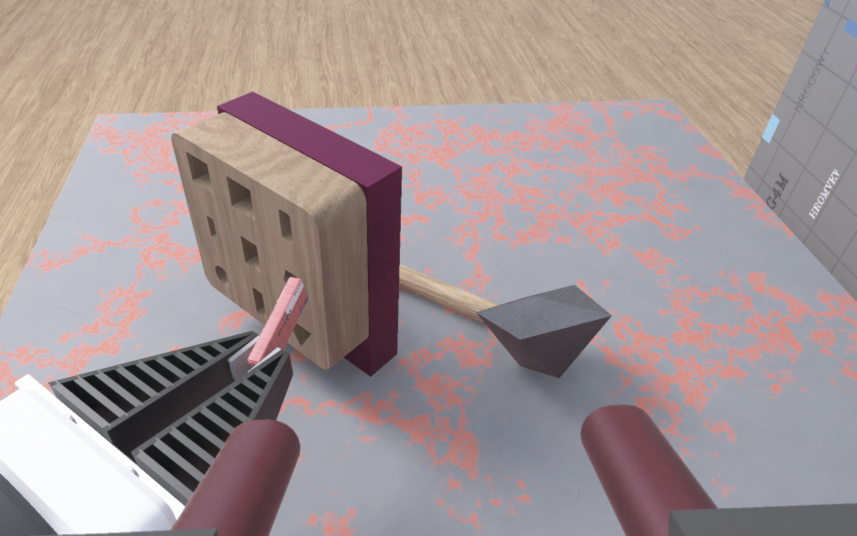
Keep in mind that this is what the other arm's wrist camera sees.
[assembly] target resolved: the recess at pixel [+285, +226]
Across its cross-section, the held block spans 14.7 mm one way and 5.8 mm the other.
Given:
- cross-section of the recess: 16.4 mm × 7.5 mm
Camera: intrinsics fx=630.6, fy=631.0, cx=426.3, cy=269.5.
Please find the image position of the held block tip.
(299, 286)
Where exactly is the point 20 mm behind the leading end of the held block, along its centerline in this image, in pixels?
(281, 322)
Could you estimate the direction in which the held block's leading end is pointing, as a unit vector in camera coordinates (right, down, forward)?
[0.26, -0.75, 0.61]
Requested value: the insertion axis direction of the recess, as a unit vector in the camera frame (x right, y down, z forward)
[0.63, -0.49, 0.60]
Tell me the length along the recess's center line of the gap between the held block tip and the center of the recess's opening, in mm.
9
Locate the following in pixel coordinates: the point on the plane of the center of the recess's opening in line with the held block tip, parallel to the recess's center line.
(315, 276)
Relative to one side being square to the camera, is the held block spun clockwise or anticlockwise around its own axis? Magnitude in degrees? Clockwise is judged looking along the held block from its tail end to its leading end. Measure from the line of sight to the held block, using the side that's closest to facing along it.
28° anticlockwise
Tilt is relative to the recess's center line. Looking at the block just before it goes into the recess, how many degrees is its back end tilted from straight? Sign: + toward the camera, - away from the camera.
+10°
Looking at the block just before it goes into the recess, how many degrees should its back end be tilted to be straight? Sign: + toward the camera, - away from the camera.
-10°
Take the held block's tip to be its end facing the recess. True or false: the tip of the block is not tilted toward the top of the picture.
False
